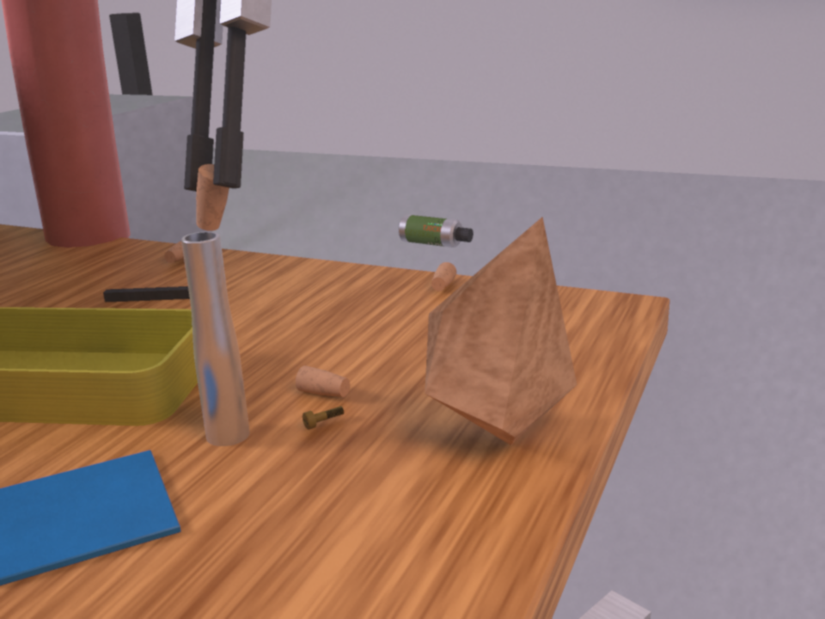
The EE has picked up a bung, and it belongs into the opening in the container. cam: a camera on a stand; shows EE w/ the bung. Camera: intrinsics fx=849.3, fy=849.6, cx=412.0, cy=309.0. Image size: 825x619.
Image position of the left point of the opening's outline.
(184, 238)
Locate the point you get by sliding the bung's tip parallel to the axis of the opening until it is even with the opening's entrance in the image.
(209, 236)
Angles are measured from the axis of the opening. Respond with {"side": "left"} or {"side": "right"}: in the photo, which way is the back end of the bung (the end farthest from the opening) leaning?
{"side": "right"}
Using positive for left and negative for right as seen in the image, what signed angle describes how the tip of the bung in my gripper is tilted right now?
13°
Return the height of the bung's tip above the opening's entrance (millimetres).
5.6
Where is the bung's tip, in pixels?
(208, 224)
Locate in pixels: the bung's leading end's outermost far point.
(207, 218)
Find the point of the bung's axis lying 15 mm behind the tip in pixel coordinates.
(211, 197)
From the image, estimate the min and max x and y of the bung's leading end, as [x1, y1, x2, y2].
[196, 218, 219, 230]
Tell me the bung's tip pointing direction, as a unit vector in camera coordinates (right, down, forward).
[-0.25, 0.79, 0.56]
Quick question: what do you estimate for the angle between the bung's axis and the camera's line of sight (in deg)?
59
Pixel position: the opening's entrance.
(200, 236)
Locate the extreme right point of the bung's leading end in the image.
(219, 225)
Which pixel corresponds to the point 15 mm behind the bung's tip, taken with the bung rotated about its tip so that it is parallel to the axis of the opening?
(203, 194)
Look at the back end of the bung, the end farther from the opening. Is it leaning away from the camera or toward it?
Toward it
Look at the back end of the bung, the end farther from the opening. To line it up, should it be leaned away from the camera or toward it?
Away
